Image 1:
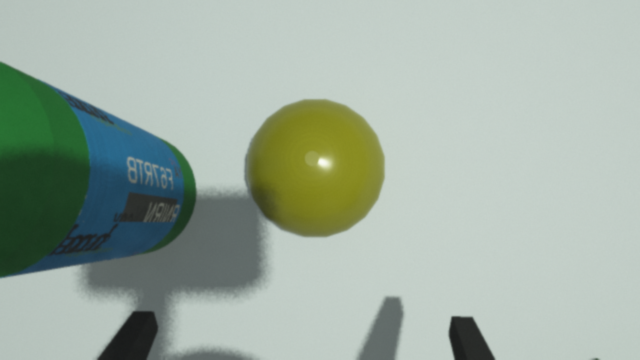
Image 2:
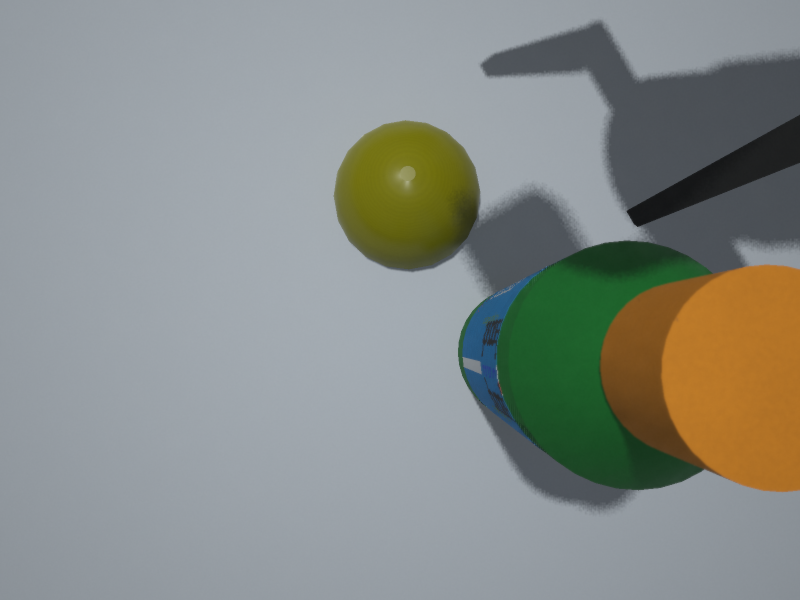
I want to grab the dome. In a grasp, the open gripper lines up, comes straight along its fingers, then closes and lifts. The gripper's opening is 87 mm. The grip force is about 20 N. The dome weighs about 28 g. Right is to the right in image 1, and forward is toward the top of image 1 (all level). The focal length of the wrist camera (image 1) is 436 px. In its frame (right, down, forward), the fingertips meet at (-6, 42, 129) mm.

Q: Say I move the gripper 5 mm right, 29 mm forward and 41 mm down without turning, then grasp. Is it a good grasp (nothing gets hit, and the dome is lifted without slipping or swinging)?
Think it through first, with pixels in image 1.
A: Open fingertips: (212, 221) and (432, 223)
Their height above the table: 3 mm
Way in: clear.
The fingers overlap it by 10 mm from their tips.
They only catch its edge, so the first finger pushes it aside.
Answer: No

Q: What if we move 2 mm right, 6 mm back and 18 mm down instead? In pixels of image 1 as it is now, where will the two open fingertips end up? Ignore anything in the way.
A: (183, 326) and (443, 331)

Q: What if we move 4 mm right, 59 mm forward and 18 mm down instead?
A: (194, 136) and (442, 136)

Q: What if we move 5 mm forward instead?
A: (156, 302) and (449, 307)
